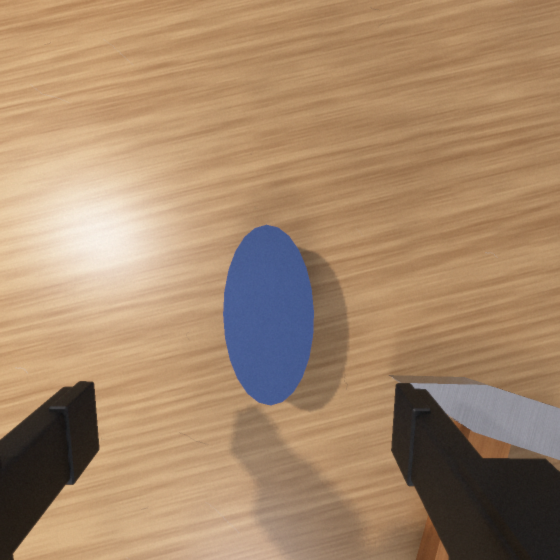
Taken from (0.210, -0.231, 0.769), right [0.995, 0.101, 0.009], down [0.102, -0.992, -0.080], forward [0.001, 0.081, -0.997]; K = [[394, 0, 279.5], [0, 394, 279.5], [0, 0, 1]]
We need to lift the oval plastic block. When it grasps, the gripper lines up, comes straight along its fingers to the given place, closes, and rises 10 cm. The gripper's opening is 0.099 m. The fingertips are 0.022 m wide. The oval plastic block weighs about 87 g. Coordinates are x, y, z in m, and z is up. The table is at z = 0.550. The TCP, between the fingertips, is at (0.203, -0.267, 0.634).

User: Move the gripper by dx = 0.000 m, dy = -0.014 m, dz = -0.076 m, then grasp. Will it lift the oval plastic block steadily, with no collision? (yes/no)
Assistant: no

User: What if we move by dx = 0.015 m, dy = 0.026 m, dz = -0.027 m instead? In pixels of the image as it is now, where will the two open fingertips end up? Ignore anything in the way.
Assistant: (172, 336) and (414, 338)

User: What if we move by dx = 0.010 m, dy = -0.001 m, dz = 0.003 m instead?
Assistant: (124, 426) and (427, 428)

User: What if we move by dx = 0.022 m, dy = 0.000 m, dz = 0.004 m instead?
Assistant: (160, 425) and (463, 427)

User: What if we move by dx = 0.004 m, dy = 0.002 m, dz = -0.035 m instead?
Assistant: (145, 391) and (379, 392)
